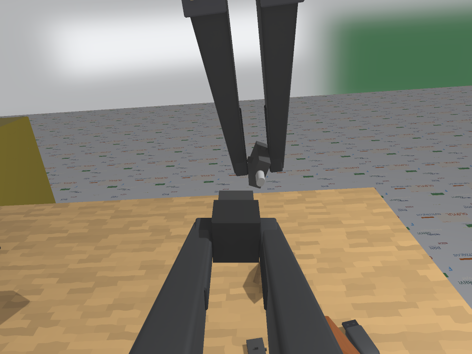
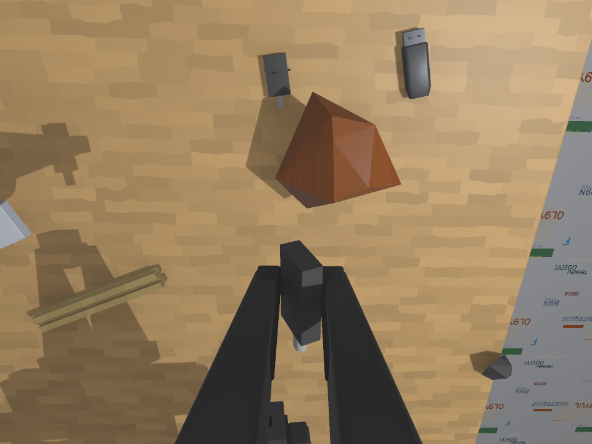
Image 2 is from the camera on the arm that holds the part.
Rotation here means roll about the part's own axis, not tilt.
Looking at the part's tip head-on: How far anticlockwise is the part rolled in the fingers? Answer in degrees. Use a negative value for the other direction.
-26

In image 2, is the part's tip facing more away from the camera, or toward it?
away
